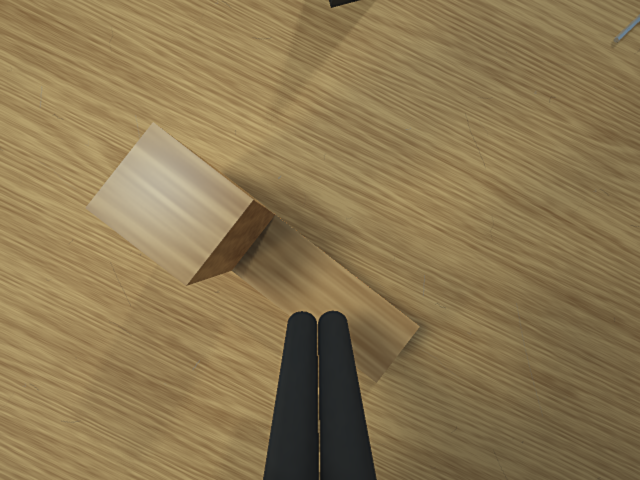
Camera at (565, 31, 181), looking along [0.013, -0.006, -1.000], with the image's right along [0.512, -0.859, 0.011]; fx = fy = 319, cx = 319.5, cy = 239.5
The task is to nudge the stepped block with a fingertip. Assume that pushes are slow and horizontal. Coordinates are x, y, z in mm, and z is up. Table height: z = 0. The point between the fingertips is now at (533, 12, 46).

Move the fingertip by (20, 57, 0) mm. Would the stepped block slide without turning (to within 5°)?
Yes.

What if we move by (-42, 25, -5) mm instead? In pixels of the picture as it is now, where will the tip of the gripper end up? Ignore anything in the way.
(217, 381)

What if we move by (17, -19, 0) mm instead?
(375, 319)

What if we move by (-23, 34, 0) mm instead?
(220, 336)
